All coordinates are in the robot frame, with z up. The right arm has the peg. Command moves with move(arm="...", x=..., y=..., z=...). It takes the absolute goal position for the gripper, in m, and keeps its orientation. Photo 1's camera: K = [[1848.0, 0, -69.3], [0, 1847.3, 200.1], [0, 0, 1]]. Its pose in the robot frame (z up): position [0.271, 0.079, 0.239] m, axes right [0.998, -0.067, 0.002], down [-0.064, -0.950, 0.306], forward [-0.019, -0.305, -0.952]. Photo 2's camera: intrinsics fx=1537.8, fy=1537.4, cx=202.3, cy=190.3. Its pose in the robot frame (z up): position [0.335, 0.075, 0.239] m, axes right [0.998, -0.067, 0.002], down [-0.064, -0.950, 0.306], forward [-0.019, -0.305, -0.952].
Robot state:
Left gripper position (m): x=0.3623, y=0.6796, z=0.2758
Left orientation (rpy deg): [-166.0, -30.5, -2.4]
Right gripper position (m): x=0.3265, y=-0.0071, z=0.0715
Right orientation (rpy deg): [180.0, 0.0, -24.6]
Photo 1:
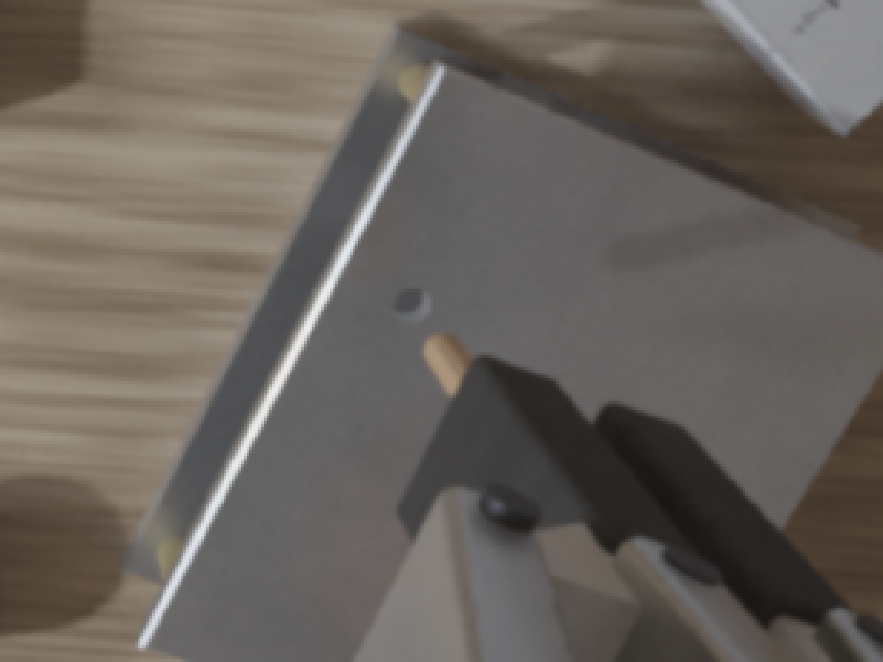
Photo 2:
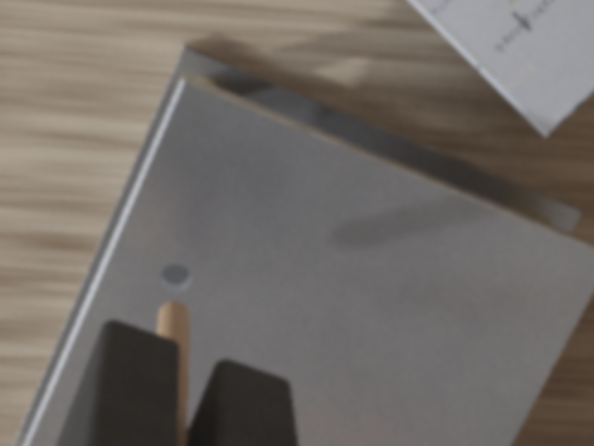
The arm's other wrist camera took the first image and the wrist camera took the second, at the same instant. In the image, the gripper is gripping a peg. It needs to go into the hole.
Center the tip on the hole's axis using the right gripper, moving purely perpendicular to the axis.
move(arm="right", x=0.3264, y=-0.0071, z=0.0715)
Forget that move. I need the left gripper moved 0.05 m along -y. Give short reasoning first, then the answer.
Now at x=0.3623, y=0.6796, z=0.2758
Move by x=0.0000, y=-0.0500, z=0.0000
x: 0.3623 + 0.0000 = 0.3623
y: 0.6796 - 0.0500 = 0.6296
z: 0.2758 + 0.0000 = 0.2758
Answer: move(arm="left", x=0.3623, y=0.6296, z=0.2758)
